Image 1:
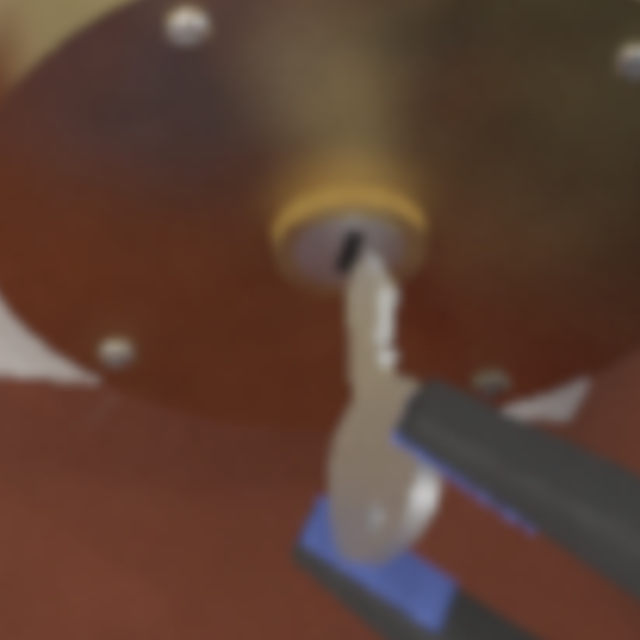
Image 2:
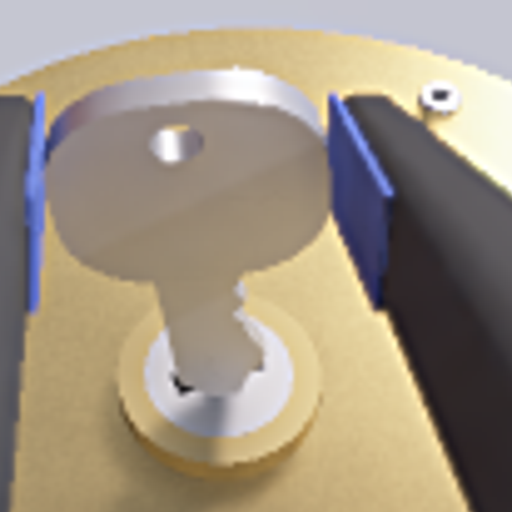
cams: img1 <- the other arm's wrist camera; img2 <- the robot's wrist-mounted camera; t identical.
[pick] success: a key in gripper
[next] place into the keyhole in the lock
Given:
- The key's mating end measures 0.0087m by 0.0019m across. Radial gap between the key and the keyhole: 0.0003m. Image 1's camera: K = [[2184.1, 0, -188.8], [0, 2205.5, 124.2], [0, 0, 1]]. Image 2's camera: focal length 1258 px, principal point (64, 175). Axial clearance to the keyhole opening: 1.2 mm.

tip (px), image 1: (368, 260)
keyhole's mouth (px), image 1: (349, 251)
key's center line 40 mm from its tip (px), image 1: (385, 534)
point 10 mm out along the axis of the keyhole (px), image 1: (355, 311)
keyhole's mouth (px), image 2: (218, 372)
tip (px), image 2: (225, 385)
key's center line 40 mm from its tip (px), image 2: (173, 111)
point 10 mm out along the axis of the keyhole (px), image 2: (217, 314)
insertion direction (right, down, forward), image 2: [0.10, 0.66, 0.75]
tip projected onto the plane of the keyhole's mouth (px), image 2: (226, 392)
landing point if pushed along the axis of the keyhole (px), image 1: (367, 253)
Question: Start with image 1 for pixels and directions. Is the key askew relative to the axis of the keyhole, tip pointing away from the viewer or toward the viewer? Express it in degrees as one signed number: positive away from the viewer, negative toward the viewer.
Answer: -6
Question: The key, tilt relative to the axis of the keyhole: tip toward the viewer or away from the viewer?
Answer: toward
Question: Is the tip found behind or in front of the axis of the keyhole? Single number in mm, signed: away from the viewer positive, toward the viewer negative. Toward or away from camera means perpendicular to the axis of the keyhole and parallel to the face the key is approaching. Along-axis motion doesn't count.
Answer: 0.7
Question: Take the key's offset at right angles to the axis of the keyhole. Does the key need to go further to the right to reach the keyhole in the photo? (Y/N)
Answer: N
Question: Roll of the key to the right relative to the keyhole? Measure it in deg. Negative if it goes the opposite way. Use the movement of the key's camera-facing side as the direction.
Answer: 17
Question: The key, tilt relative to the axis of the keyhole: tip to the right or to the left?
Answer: right
